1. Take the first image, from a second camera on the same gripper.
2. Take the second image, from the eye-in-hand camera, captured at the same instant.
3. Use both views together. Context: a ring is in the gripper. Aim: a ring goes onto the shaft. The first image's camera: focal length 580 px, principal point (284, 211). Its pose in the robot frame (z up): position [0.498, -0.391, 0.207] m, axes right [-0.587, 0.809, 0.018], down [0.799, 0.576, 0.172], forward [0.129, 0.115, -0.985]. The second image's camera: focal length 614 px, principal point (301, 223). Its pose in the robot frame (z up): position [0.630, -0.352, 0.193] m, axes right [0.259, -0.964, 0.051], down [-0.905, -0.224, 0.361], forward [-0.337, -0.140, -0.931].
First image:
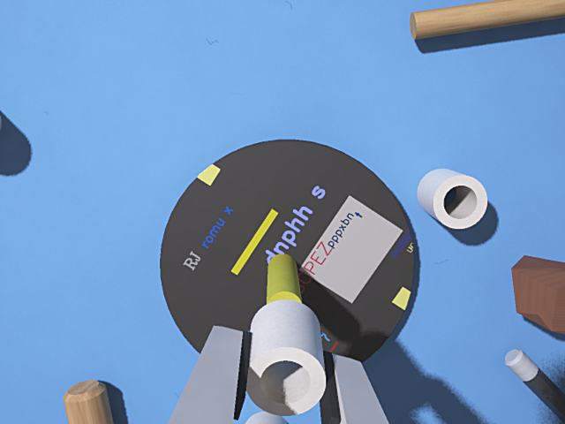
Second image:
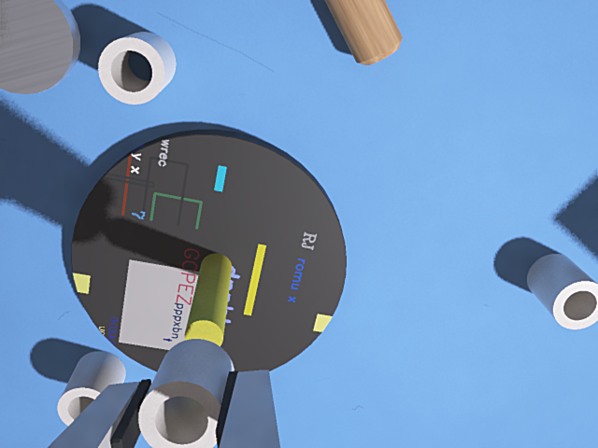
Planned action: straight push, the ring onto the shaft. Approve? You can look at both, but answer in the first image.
Not yet. Tilt the ring's rear end 9 deg toward the camera, pivoting on its leading end. Then push it straight on.
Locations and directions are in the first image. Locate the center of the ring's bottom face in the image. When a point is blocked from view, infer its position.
(285, 330)
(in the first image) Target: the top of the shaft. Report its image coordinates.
(284, 309)
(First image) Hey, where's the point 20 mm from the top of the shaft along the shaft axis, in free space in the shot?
(286, 336)
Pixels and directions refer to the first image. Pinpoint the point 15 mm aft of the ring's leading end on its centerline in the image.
(285, 364)
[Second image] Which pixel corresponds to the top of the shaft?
(203, 337)
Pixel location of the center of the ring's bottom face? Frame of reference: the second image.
(197, 372)
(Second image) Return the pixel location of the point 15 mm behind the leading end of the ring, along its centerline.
(187, 403)
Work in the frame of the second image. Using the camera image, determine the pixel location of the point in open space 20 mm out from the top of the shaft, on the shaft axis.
(195, 382)
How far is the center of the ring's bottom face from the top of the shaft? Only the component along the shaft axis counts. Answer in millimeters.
16.0 mm
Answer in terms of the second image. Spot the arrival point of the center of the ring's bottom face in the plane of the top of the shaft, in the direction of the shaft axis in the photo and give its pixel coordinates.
(204, 337)
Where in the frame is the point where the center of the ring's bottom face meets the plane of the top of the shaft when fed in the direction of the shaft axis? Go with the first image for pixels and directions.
(284, 309)
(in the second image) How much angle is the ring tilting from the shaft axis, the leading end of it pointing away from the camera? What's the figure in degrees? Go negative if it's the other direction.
8
